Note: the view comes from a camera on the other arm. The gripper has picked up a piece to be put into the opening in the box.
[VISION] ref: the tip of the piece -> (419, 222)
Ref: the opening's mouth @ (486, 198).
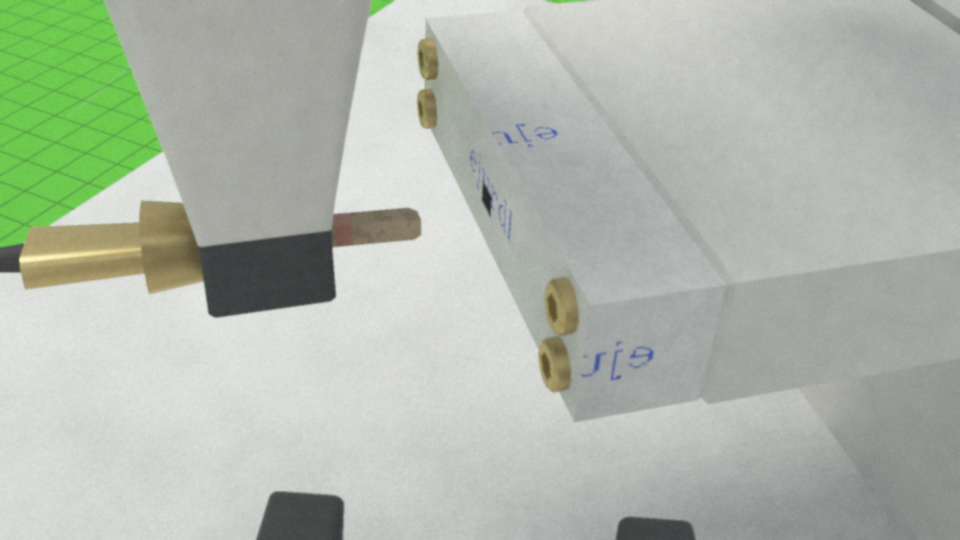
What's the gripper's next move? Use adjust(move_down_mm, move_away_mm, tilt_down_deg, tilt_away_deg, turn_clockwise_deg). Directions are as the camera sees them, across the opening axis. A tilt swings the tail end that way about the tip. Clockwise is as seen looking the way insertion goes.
adjust(-2.2, -2.1, 2, -2, 11)

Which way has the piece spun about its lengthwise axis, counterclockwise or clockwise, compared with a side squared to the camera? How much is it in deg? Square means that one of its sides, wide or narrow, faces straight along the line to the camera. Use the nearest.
clockwise, 24°
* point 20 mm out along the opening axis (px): (343, 216)
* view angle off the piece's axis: 81°
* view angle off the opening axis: 75°
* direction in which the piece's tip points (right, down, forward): [0.97, -0.10, 0.21]

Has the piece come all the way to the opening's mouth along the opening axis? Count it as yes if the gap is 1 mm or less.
no
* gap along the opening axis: 9.4 mm
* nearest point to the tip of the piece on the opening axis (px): (420, 206)
